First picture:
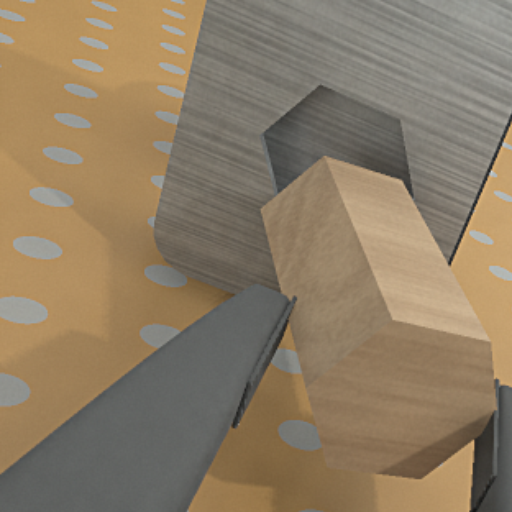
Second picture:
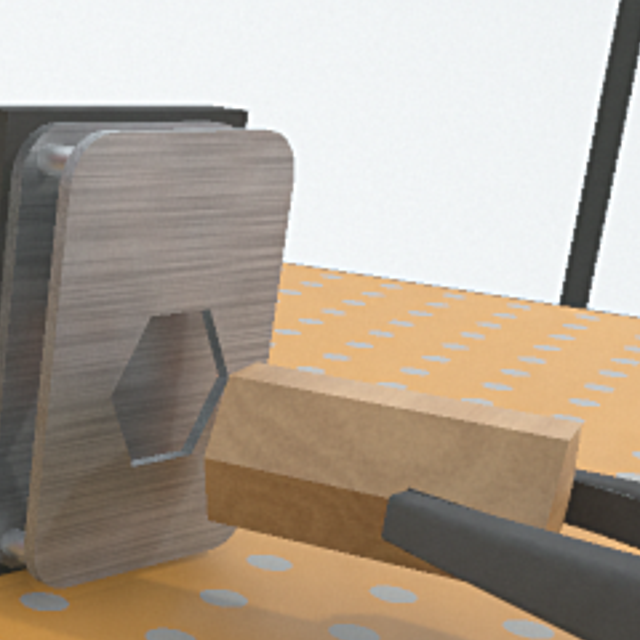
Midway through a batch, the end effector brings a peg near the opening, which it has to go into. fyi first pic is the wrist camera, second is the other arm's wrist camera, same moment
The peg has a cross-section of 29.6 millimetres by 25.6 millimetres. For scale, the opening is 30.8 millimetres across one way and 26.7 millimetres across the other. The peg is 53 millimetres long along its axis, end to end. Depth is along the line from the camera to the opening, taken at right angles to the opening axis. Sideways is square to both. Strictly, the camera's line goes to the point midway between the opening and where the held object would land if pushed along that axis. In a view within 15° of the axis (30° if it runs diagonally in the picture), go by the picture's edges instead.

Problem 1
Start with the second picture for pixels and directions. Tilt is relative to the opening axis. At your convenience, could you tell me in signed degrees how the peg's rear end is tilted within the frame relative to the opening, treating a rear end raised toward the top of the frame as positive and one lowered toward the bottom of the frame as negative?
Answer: +6°
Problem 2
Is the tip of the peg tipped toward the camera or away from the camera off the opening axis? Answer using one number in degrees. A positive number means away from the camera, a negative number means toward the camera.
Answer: -20
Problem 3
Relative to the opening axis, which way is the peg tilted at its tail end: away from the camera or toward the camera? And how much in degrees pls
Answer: away, 20 degrees
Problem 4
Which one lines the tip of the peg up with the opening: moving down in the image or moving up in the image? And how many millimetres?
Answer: up, 5.5 mm
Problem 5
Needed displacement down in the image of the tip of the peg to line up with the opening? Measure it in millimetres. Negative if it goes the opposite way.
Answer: -5.5
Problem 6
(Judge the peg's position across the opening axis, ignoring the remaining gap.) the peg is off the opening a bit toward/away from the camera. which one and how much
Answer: away, 6.7 mm
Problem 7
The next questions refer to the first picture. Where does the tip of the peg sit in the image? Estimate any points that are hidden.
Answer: [339, 230]
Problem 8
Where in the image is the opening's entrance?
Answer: [338, 168]
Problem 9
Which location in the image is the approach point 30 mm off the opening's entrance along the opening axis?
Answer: [306, 220]
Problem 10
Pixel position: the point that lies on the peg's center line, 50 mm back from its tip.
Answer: [402, 392]
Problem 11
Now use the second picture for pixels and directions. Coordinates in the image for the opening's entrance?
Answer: [171, 387]
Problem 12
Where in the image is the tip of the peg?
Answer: [232, 440]
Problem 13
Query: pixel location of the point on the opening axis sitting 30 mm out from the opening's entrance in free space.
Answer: [313, 431]
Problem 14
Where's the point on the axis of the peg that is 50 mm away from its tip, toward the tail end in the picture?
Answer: [538, 505]
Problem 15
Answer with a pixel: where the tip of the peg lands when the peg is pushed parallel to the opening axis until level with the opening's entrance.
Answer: [184, 424]
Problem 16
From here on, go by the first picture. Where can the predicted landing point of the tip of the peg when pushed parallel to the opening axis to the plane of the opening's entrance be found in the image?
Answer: [349, 211]
